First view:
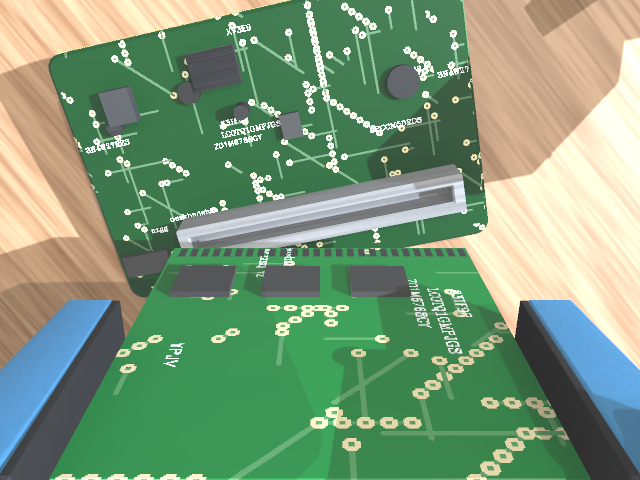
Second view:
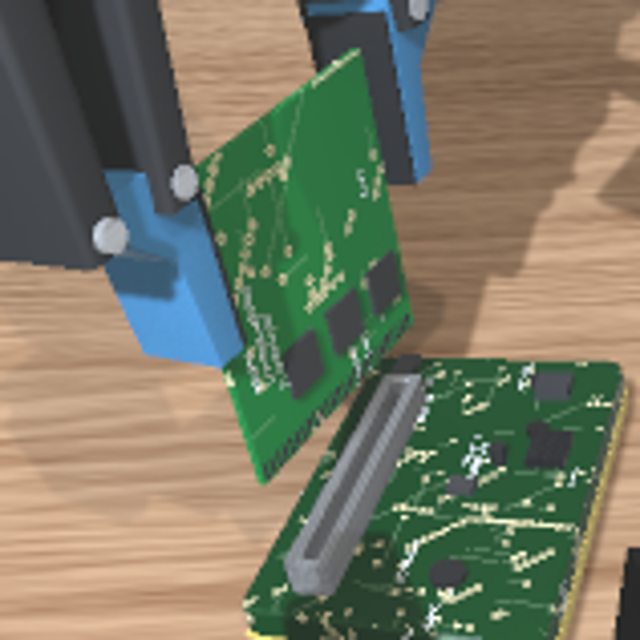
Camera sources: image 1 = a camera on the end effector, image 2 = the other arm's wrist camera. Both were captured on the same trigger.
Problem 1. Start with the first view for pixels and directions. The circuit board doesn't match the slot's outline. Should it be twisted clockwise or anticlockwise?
anticlockwise
